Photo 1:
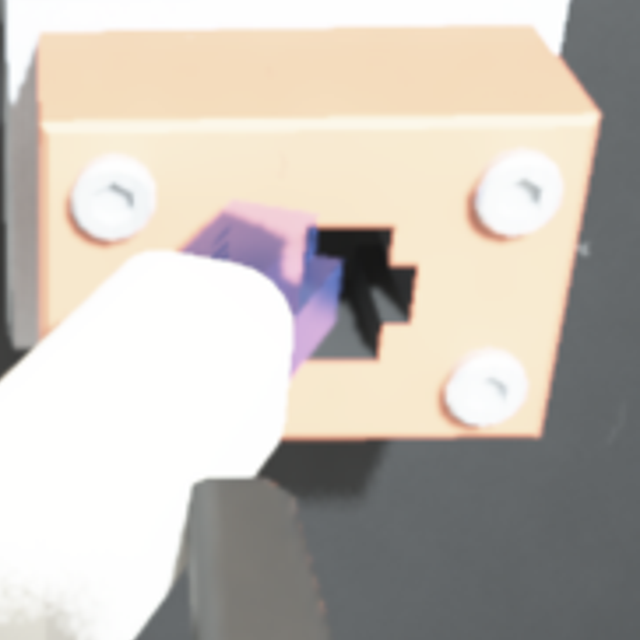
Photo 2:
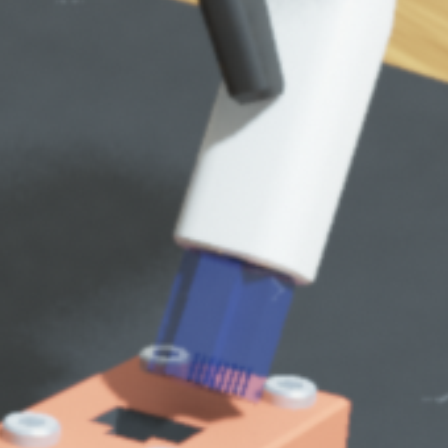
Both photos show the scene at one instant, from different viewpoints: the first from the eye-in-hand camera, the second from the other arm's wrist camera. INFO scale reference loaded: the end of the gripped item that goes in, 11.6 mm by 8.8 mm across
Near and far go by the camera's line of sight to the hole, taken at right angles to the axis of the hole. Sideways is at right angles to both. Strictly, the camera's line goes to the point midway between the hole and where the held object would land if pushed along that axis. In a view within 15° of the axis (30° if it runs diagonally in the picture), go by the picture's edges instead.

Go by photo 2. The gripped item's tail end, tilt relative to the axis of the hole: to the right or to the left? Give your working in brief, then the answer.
Tip at (202,388)
30 mm back along its center line: (280,139)
If it were straight, that would be at (224,132)
The difference has a component of 58.7 px to the right
At about 8.9 px/mm, that's 58.7 / 8.9 = 6.6 mm
Its tail end leans asin(6.6 / 30) = 13° that way, so its tip points to the left
Final answer: right

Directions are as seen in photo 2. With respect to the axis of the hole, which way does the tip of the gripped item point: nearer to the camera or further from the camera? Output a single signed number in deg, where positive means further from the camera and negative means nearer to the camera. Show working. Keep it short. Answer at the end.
If it were straight, the gripped item would be seen about 70° from end-on
It's seen about 93° from end-on
Its tail end leans 93 - 70 = 23° further from the camera, so its tip points nearer to the camera
Final answer: -23

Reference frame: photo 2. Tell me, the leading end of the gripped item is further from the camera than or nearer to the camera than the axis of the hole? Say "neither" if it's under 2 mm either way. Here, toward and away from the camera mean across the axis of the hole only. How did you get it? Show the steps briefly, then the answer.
Photo 2: tip at (202,388), hole at (147,424)
Photo 1: tip at (269,277), hole at (343,295)
Let g be the gap along the axis, d the offset away from photo 2's camera, and s the offset to the right in photo 2
s ≈ 5.9 mm
In photo 2 it looks 4.6 mm out along the axis: 0.94 g + 0.35 d = 4.6
In photo 1 it looks -4.8 mm across the axis (right is positive): -0.99 d - 0.11 s = -4.8
Solving: g = 3.3 mm, d = 4.2 mm
Final answer: further
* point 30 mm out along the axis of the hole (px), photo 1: (409,502)
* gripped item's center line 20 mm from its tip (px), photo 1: (171,388)
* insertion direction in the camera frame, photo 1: [0.02, -0.59, 0.81]
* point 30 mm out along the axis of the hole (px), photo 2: (167,166)
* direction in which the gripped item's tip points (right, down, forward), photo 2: [-0.29, 0.95, -0.06]
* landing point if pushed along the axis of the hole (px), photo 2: (200,416)
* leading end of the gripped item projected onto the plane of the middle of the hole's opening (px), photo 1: (264,258)
